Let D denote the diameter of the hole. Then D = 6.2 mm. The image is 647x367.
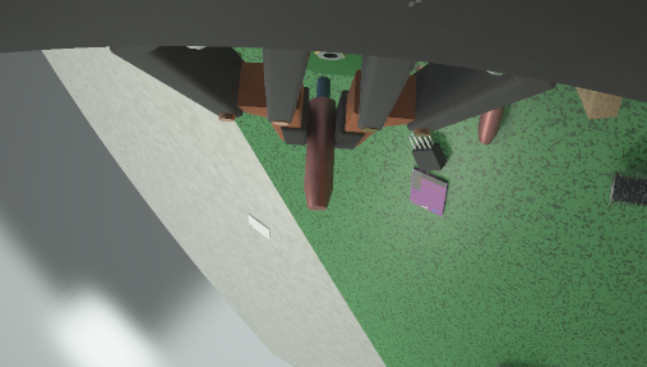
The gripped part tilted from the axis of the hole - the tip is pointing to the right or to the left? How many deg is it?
left, 1°
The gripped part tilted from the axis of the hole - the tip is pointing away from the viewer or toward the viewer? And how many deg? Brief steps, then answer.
If it were straight, the gripped part would be seen about 74° from end-on
It's seen about 60° from end-on
Its back end leans 74 - 60 = 14° toward the viewer, so its tip points away from the viewer
So: away, 14°
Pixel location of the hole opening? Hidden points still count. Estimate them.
(330, 55)
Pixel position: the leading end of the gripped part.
(323, 78)
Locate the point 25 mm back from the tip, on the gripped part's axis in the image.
(321, 136)
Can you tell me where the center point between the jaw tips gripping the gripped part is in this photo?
(321, 127)
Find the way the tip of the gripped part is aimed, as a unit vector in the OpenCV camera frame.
[0.07, -0.96, 0.27]
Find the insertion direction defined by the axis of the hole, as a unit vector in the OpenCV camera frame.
[0.08, -1.00, 0.03]
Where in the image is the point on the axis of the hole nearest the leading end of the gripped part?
(329, 79)
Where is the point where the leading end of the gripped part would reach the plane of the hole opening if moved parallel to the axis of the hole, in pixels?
(325, 54)
